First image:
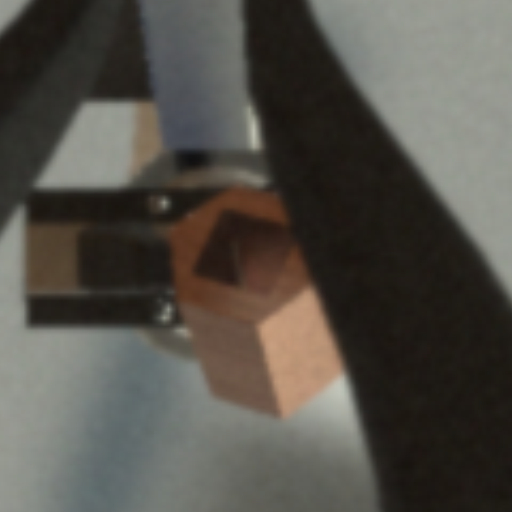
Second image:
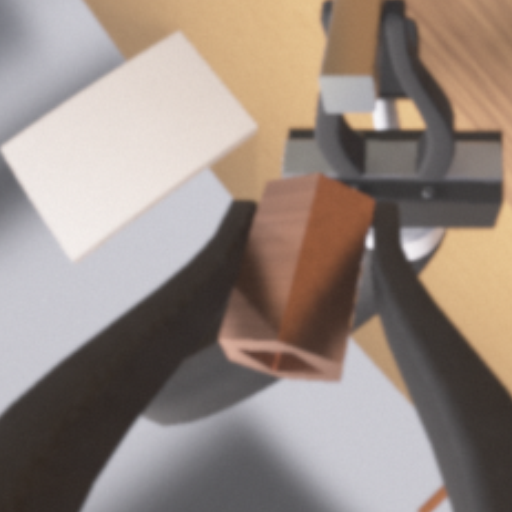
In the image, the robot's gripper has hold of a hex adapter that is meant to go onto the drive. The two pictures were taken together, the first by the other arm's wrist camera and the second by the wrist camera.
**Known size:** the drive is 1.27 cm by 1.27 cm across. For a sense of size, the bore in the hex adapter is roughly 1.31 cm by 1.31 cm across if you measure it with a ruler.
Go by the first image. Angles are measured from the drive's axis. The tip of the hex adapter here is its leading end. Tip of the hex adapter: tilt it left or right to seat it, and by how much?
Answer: Right by 5°
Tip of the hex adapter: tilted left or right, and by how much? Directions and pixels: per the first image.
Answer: Left by 5°
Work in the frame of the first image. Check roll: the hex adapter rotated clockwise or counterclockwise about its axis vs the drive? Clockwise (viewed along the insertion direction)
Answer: Counterclockwise
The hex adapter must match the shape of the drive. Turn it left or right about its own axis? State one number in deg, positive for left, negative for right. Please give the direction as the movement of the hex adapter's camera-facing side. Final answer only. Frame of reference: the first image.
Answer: -21
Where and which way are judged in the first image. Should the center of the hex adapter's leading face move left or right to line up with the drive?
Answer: Left
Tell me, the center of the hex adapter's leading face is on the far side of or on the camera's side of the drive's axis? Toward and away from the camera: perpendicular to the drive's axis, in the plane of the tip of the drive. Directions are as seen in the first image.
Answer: Camera's side
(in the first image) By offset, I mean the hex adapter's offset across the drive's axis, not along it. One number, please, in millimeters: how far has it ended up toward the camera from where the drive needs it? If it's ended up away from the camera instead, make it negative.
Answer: +4 mm
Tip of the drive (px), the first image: (211, 112)
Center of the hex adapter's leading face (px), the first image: (245, 251)
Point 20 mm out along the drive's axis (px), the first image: (220, 197)
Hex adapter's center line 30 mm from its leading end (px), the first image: (268, 341)
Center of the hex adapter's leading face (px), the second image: (320, 206)
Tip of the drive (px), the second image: (347, 95)
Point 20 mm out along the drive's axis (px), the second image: (338, 163)
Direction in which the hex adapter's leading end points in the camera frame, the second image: [0.17, -0.80, 0.57]
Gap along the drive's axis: 29 mm
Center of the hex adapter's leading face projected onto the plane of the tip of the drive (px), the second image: (335, 106)
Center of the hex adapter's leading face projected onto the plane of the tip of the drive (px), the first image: (236, 136)
